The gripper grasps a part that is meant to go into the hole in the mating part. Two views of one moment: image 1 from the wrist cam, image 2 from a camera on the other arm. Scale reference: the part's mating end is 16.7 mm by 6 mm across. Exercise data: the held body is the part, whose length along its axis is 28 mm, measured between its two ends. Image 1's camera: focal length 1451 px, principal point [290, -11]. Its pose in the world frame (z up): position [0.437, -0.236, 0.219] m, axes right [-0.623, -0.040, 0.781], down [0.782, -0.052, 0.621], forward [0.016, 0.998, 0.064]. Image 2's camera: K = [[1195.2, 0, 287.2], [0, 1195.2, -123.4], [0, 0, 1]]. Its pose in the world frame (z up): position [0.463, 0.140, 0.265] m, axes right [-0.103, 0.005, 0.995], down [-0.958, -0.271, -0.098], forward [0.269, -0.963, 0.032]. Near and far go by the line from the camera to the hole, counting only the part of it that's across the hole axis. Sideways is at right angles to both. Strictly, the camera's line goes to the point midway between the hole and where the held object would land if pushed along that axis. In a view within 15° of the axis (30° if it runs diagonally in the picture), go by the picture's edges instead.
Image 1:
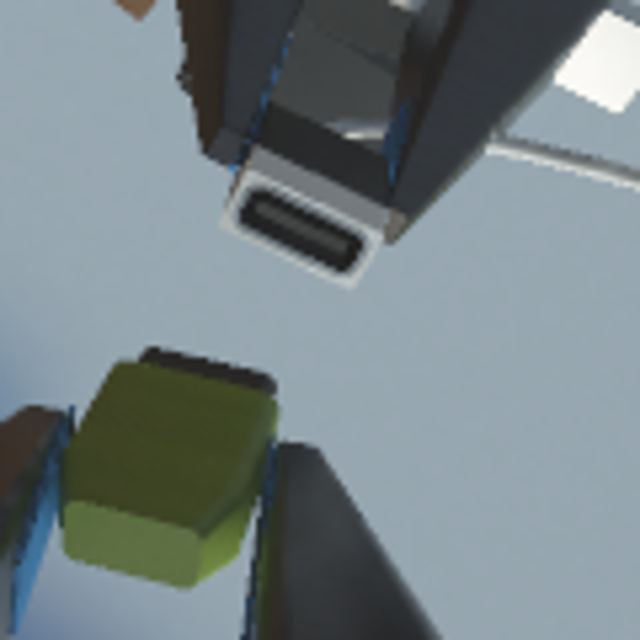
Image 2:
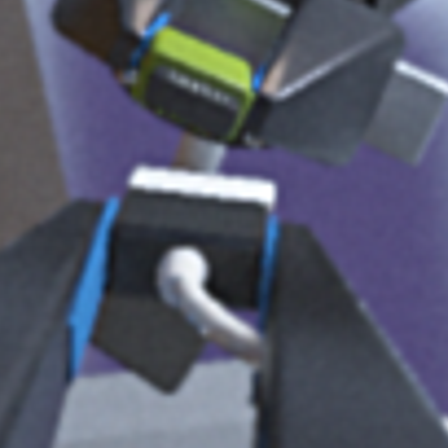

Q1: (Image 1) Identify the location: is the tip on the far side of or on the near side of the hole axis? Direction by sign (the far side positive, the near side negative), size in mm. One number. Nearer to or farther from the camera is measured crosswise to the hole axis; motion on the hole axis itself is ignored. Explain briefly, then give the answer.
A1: Tip at [208, 379], hole at [301, 230]
Gap along the axis ≈ 28.2 mm
Pushed straight in, it lands at [241, 257]
Its miss has a component of 40.8 px to the far side
Scale that way ≈ 6.46 px/mm
Offset = 40.8 / 6.46 = 6.3 mm
Final answer: 6.3
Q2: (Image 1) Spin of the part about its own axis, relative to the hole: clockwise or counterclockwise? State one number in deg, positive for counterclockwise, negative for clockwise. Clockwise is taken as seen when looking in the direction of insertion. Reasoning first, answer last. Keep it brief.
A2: Across its tip, its midline runs from [140, 363] to [276, 395]
Matched to the hole, that would run from [146, 345] to [270, 413]
So it's rolled about 19° counterclockwise
Final answer: 19
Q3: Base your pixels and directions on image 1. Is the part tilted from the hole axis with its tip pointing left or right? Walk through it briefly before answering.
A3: Tip at [208, 379]
20 mm back along its center line: [156, 490]
If it were straight, that would be at [177, 490]
The difference has a component of 20.8 px left
At about 9.48 px/mm, that's 20.8 / 9.48 = 2.2 mm
Its tail end leans asin(2.2 / 20) = 6° that way, so its tip points right
Final answer: Right
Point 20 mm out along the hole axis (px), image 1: [284, 311]
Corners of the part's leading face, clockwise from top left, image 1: [142, 342], [279, 374], [273, 416], [139, 384]
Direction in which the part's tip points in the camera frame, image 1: [0.22, -0.34, 0.91]
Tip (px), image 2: [191, 107]
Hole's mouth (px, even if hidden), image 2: [201, 209]
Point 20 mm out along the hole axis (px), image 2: [213, 169]
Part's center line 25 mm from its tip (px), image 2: [193, 66]
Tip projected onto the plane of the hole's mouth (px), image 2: [170, 153]
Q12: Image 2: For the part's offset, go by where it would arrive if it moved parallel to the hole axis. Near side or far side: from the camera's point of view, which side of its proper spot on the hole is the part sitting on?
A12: Near side
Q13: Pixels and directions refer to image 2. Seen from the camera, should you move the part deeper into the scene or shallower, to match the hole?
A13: Deeper
